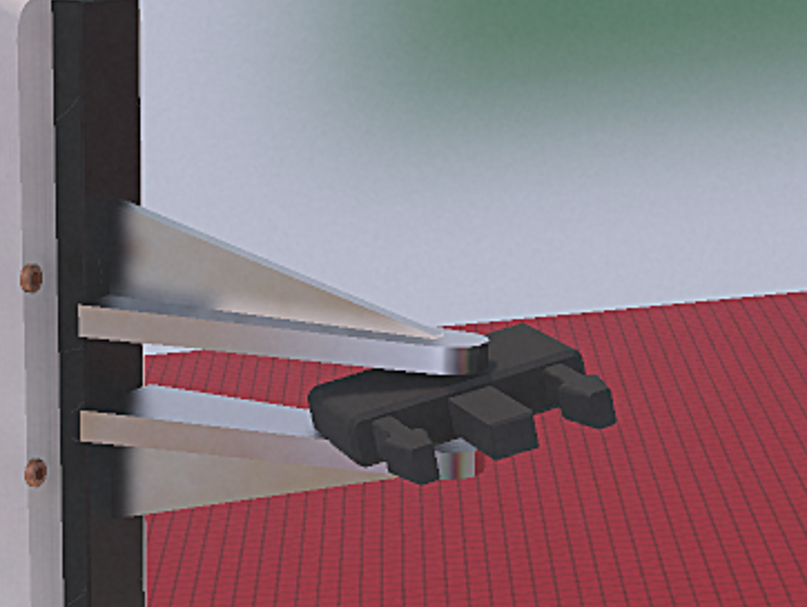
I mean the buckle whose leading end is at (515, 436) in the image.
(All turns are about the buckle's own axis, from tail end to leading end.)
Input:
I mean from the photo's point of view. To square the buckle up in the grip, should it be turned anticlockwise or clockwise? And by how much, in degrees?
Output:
Clockwise, 13°
